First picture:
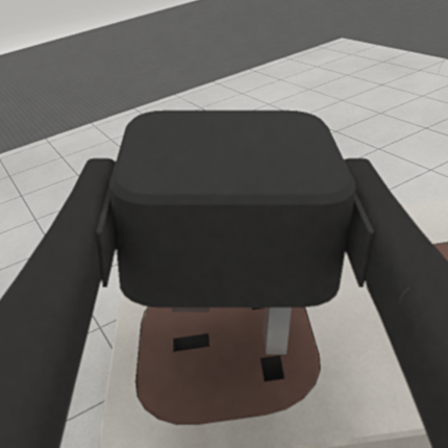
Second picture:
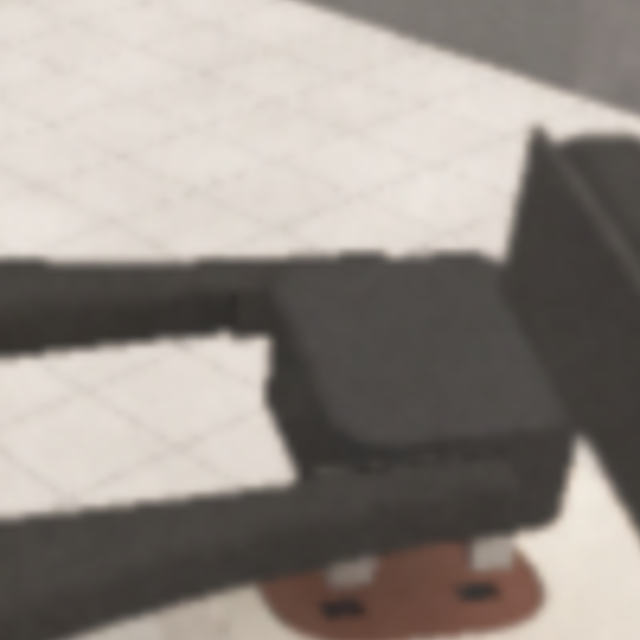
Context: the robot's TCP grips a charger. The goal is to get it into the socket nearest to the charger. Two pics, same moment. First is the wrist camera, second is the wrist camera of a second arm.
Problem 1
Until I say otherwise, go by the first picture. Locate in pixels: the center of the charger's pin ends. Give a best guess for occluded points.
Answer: (225, 307)
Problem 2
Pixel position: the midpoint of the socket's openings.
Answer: (223, 337)
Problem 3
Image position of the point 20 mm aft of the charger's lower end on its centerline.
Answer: (227, 231)
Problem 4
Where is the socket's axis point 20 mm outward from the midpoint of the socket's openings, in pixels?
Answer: (209, 266)
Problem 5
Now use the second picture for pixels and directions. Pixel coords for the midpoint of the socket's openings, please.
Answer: (387, 564)
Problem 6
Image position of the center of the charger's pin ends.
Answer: (395, 525)
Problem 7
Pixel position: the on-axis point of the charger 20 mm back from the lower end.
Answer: (410, 431)
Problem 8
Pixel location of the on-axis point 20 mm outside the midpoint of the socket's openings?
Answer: (396, 459)
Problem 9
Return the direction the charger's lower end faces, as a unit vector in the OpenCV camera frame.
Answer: [0.06, 0.80, 0.60]
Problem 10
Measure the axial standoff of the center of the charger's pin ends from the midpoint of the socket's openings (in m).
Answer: 0.009
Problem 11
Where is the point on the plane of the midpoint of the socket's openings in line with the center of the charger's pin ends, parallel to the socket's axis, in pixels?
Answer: (391, 570)
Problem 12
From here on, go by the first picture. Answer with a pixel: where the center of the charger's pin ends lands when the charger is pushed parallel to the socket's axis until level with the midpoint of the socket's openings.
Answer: (230, 336)
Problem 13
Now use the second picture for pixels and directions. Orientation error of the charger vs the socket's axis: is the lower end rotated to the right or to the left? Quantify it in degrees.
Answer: 2° left
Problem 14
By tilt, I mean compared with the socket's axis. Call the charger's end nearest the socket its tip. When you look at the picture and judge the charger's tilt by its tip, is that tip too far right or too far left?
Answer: The tip is too far left.
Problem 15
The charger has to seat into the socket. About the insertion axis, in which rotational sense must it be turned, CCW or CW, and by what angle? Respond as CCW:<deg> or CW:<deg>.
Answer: CCW:2
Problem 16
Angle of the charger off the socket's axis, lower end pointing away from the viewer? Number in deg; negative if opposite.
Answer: 9
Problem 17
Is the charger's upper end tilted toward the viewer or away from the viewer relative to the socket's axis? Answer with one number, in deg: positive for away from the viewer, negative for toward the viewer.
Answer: -9
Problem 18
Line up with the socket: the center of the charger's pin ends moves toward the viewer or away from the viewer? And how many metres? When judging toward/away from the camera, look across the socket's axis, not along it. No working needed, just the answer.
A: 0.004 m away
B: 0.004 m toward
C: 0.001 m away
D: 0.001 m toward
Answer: C
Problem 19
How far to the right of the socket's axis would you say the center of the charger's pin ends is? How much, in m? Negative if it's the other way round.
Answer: 0.001
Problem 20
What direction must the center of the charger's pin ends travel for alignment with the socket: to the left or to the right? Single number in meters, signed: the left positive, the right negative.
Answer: 0.001
